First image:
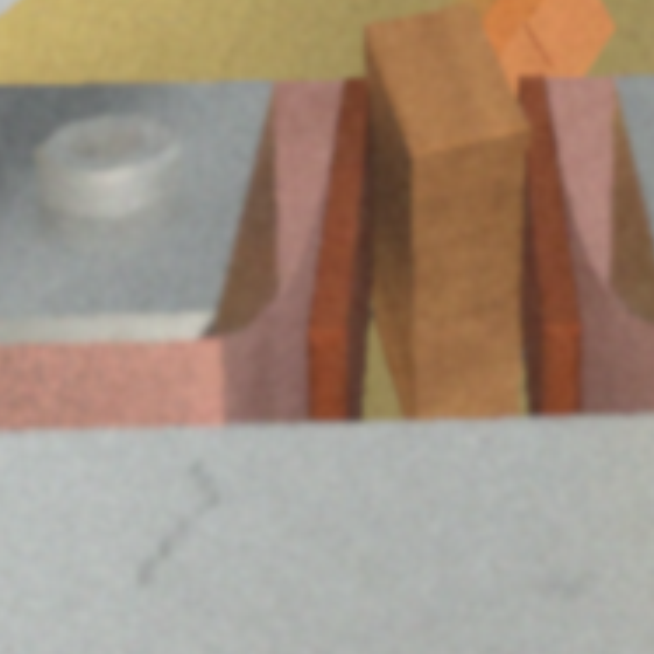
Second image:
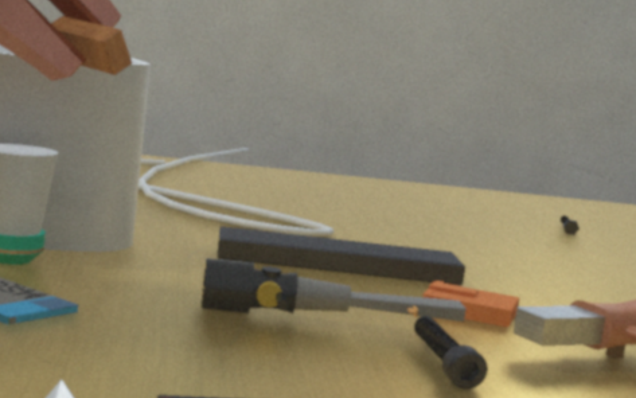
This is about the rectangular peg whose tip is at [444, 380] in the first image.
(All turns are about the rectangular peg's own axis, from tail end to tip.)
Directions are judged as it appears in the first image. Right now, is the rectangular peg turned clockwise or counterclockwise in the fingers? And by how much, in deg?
Counterclockwise, 16.6°
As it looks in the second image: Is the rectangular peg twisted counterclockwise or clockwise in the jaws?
Clockwise
